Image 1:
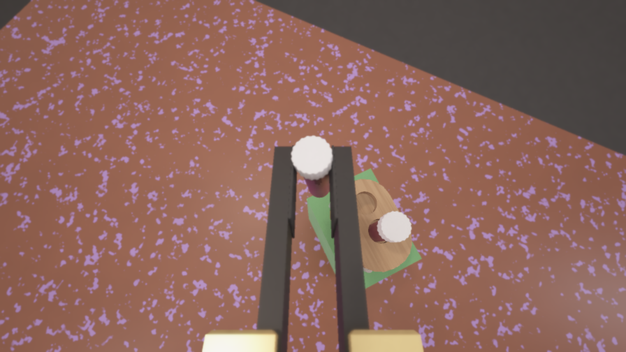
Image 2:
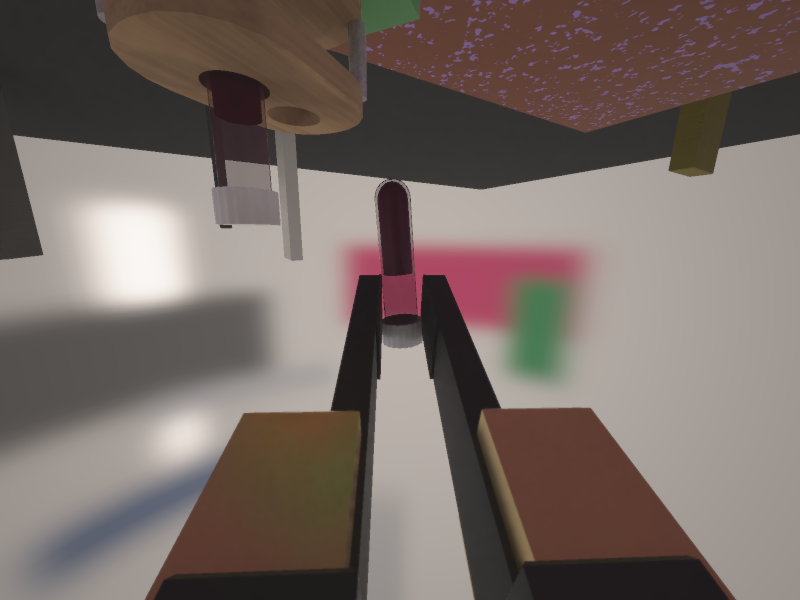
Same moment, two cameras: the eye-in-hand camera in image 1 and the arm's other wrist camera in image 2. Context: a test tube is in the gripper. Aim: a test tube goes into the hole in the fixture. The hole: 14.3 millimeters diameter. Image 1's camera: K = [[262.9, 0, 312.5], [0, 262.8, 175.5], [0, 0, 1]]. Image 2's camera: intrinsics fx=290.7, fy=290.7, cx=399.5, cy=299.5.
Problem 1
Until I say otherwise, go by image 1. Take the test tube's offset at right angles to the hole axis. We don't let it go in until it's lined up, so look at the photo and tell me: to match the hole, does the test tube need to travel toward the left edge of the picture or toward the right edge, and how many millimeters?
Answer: Toward the right edge, 27.8 mm
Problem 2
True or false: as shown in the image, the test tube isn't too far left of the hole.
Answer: False
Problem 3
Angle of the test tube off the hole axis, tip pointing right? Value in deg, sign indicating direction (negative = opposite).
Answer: 5
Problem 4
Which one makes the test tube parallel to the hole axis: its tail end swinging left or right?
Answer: right
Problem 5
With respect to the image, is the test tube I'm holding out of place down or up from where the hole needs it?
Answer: up
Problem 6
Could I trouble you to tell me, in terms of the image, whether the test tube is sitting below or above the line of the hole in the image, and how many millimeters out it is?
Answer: Above, 4.9 mm
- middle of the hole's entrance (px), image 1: [365, 203]
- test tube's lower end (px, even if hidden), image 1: [320, 189]
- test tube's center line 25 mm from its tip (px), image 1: [317, 177]
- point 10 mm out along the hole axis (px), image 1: [368, 199]
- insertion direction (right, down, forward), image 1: [0.00, 0.28, 0.96]
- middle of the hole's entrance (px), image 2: [294, 117]
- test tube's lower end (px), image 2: [391, 179]
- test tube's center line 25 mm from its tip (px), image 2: [397, 258]
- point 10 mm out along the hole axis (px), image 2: [296, 155]
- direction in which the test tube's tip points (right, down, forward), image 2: [-0.07, -0.97, -0.22]
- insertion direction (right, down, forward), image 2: [0.01, -0.98, -0.22]
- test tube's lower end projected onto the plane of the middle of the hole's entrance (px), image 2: [391, 125]
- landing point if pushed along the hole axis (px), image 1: [319, 195]
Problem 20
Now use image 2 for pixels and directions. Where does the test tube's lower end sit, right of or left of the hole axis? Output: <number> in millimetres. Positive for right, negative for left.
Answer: 28.2
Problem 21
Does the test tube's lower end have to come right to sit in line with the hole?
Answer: no
